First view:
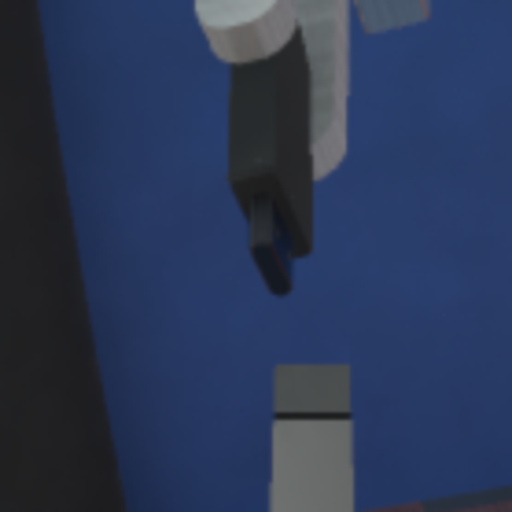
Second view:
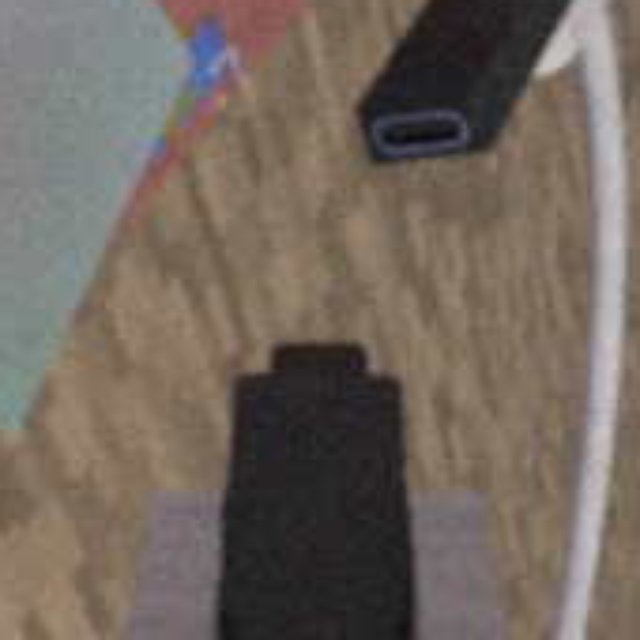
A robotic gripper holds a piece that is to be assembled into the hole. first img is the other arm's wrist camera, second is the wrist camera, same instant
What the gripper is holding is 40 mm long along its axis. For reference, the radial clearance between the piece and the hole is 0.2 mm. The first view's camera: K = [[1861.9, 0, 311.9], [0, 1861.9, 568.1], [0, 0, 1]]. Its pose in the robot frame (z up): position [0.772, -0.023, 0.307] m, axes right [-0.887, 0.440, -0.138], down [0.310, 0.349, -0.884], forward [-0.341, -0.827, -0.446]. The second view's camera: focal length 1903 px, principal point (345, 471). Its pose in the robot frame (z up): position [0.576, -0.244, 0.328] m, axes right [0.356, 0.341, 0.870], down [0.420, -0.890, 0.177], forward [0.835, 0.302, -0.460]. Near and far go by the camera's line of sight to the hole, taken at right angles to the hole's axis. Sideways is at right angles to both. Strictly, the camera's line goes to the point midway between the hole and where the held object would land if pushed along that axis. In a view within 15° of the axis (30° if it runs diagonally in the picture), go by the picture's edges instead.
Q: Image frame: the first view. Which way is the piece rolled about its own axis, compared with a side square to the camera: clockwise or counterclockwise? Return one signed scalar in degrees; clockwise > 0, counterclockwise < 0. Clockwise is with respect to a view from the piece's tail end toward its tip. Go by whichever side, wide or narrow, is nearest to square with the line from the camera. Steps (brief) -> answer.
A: Across its tip, its midline runs from (259, 273) to (283, 267)
Square to the camera, that would run from (258, 270) to (283, 270)
So it's rolled about 19° clockwise
So: 19
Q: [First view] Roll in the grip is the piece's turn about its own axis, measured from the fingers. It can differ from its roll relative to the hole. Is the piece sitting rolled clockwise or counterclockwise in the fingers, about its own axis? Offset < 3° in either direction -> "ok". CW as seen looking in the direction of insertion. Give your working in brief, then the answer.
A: Across its tip, its midline runs from (259, 273) to (283, 267)
Square in the fingers, that would run from (259, 273) to (283, 267)
So it's rolled about 0°
So: ok
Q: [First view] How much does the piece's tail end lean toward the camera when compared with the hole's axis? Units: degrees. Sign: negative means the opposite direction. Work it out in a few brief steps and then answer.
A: Tip at (271, 270)
30 mm back along its center line: (271, 66)
If it were straight, that would be at (276, 149)
The difference has a component of 89.3 px toward the camera
At about 8.64 px/mm, that's 89.3 / 8.64 = 10.3 mm
Its tail end leans asin(10.3 / 30) = 20° that way, so its tip points away from the camera
So: 20
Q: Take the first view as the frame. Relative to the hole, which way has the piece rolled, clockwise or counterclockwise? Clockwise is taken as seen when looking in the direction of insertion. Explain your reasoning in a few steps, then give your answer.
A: Across its tip, its midline runs from (259, 273) to (283, 267)
Matched to the hole, that would run from (258, 270) to (283, 270)
So it's rolled about 18° clockwise
So: clockwise
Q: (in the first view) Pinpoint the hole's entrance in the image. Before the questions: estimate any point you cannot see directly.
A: (312, 424)
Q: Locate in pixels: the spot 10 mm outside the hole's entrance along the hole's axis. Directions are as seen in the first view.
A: (312, 366)
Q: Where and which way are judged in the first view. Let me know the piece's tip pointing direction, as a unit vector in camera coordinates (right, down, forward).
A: [0.01, 0.83, -0.56]
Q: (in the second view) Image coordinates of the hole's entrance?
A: (420, 132)
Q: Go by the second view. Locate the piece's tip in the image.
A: (318, 353)
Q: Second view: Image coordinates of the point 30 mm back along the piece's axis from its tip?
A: (316, 577)
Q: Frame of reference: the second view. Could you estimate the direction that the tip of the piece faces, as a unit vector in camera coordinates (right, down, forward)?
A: [-0.01, -0.57, 0.82]
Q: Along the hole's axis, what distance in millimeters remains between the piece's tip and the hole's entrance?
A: 30.3 mm
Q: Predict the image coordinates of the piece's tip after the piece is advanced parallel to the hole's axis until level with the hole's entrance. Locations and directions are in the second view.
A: (426, 171)
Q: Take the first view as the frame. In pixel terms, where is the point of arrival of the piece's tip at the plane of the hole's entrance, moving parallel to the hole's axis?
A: (264, 429)
